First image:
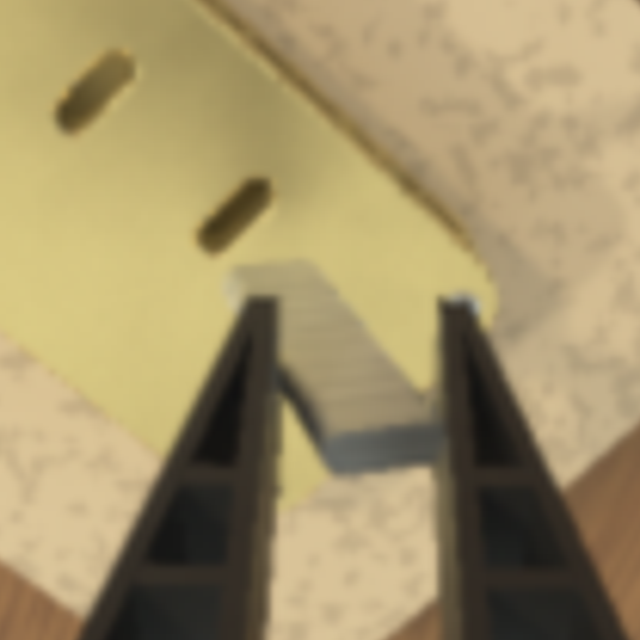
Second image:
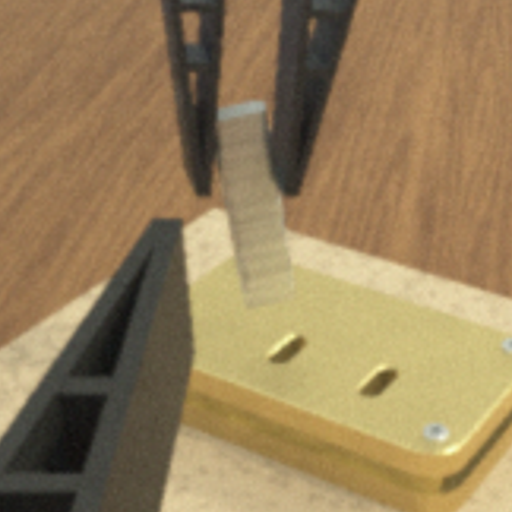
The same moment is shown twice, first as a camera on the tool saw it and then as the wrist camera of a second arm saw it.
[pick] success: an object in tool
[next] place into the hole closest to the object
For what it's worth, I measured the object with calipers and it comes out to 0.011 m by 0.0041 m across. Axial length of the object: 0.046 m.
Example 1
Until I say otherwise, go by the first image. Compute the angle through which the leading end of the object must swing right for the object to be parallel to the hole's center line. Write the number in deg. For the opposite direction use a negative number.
8.5
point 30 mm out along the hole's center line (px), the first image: (251, 337)
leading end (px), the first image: (270, 280)
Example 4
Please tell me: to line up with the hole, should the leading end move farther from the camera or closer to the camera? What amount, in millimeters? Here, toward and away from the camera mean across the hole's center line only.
3 mm closer
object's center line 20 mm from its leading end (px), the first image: (312, 340)
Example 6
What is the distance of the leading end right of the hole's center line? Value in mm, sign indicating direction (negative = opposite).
3
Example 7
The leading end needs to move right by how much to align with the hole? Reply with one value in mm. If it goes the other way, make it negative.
-3
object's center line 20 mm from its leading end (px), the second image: (256, 221)
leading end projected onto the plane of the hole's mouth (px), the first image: (263, 239)
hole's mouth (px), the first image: (235, 217)
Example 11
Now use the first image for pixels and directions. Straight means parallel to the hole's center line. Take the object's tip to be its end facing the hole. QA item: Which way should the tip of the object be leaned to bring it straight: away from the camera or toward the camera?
The tip should be leaned 6.5° toward the camera.
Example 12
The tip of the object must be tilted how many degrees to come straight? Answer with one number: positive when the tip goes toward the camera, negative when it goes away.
+6.5°
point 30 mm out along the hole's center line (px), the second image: (285, 222)
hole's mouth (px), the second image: (288, 348)
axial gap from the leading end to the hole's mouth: 11 mm
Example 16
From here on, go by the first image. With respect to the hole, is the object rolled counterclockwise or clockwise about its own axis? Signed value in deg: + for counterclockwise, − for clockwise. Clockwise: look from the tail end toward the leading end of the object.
-44.2
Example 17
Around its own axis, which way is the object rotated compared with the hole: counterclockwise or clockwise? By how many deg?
44.2 degrees clockwise
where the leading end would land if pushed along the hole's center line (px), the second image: (271, 343)
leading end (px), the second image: (269, 298)
